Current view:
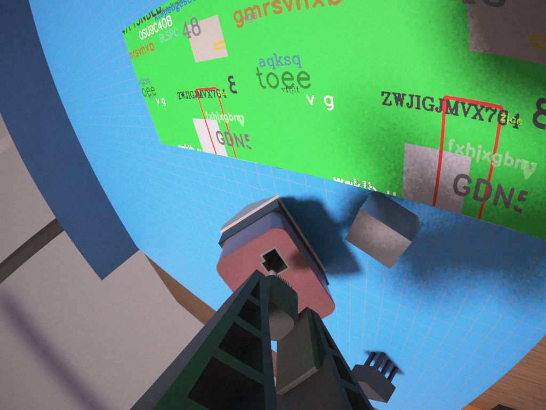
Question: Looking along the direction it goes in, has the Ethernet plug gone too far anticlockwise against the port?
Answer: Yes
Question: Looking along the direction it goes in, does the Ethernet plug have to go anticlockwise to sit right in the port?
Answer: No
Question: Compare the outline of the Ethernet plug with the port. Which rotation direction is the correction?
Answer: Clockwise
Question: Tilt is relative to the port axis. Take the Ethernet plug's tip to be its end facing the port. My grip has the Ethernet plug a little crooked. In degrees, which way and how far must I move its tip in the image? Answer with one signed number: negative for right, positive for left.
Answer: 5°
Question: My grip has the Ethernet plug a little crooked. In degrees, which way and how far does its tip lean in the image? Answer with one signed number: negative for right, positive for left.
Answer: -5°
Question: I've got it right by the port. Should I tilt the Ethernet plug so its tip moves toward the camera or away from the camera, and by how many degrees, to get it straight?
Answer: Tip toward the camera, 10°
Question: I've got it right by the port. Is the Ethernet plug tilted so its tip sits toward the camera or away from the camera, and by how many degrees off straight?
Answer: Tip away from the camera, 10°
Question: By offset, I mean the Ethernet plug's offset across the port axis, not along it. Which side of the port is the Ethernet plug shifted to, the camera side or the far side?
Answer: The far side, 4.7 mm.
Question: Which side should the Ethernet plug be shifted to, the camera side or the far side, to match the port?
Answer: The camera side, 4.7 mm.
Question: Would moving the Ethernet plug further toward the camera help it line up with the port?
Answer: Yes
